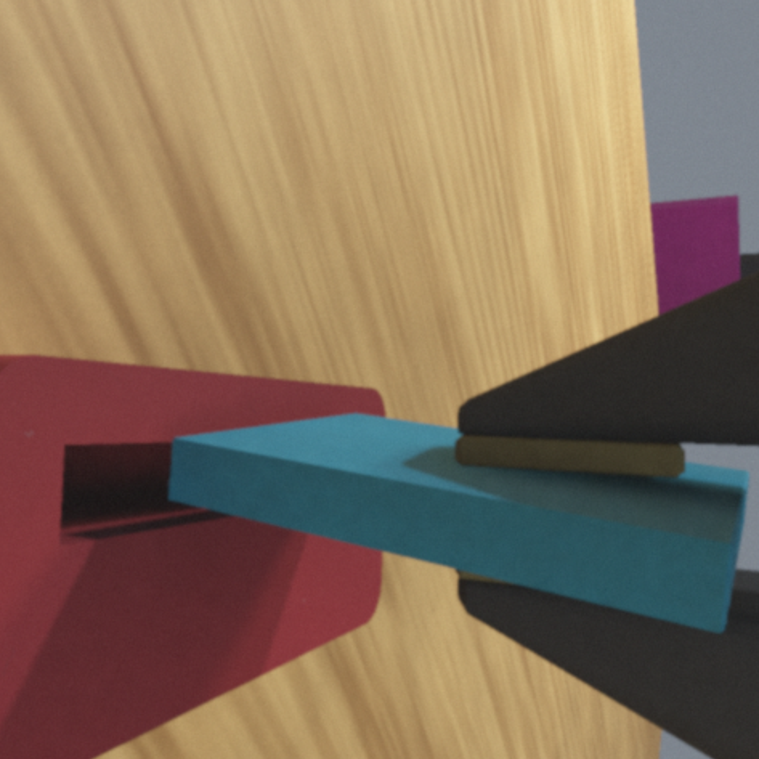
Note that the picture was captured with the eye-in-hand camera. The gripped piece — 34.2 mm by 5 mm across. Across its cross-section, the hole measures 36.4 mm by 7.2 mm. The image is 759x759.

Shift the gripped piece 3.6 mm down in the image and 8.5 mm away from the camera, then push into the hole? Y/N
No. That move goes the wrong way. Tilt the gripped piece's rear end 5° up in the image, pivoting on its leading end. Roll it 4° clockwise, as seen from its rear end. Move the gripped piece 3.6 mm down in the image and 8.5 mm toward the camera. Then push it straight in.
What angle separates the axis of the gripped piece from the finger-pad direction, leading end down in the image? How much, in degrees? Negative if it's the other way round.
-5
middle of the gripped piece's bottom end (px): (277, 448)
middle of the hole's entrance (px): (207, 481)
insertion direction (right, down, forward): [-0.84, 0.00, 0.54]
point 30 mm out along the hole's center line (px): (552, 515)
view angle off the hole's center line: 55°
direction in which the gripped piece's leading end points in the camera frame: [-0.84, -0.10, 0.54]
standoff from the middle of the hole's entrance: 2.1 mm
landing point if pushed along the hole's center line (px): (258, 447)
